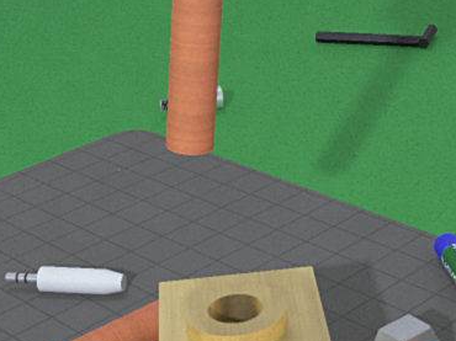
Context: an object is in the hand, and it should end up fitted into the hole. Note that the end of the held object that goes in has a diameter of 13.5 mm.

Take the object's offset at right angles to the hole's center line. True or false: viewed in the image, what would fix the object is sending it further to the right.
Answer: True
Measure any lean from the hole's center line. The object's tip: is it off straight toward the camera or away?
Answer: Toward, by 2°.
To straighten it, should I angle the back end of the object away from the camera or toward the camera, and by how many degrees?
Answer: Toward the camera, 2 degrees
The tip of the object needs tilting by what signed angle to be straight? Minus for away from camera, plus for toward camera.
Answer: -2°
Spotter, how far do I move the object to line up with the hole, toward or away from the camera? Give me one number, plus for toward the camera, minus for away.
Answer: +24 mm
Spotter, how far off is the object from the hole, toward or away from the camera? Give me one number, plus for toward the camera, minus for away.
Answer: -24 mm
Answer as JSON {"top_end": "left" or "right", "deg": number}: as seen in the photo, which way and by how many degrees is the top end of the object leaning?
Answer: {"top_end": "right", "deg": 8}
